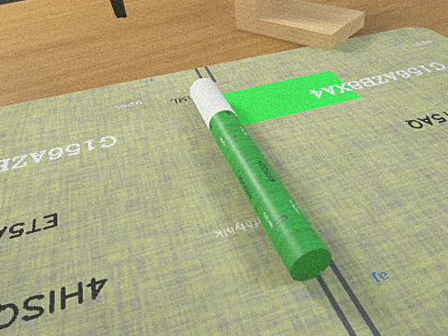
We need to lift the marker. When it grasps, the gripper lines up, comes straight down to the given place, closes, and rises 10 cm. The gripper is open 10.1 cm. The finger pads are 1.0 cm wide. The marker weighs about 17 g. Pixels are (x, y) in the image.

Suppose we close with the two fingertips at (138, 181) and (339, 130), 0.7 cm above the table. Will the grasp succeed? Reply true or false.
true
